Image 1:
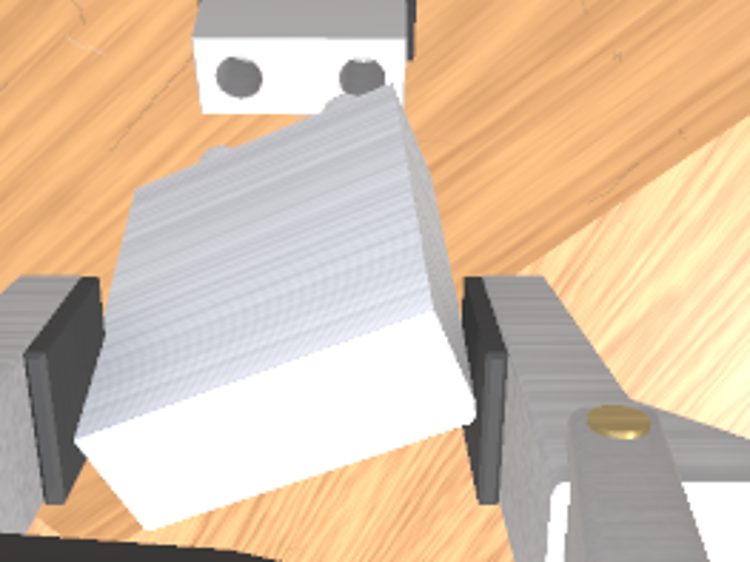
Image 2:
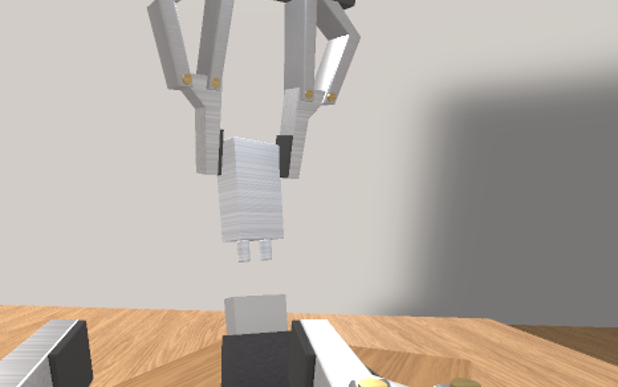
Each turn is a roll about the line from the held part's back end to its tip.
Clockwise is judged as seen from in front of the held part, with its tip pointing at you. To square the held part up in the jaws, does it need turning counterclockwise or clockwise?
Counterclockwise
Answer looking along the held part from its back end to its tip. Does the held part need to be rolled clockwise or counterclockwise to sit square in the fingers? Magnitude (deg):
Clockwise, 23°
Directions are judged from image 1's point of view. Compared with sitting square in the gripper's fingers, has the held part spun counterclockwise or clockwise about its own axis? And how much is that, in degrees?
Counterclockwise, 23°
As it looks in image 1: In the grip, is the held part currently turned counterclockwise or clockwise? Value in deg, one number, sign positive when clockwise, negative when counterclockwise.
-23
